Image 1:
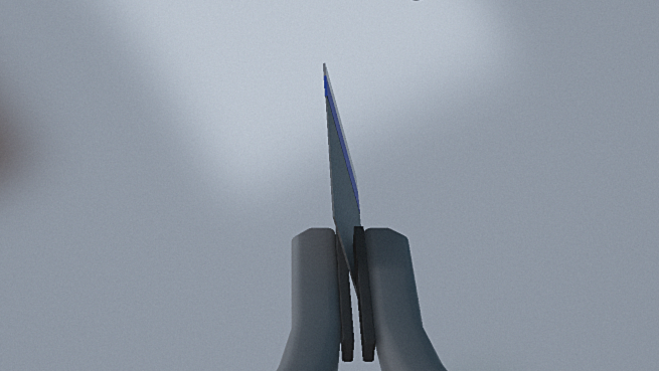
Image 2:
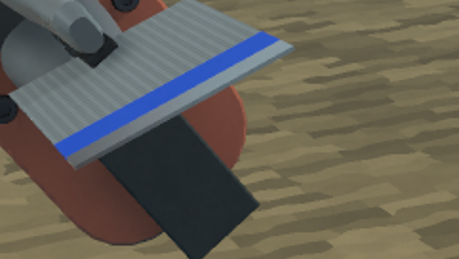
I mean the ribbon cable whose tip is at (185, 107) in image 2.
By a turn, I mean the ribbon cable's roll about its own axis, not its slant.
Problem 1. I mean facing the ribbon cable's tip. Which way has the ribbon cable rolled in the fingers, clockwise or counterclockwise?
Clockwise
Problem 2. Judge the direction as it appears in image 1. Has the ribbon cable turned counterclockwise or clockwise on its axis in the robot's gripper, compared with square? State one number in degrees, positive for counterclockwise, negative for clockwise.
14.4
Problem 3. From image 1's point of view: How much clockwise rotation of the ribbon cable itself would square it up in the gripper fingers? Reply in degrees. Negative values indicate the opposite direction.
14.4
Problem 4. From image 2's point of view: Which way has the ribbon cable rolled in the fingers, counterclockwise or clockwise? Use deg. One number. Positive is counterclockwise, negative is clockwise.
-14.4
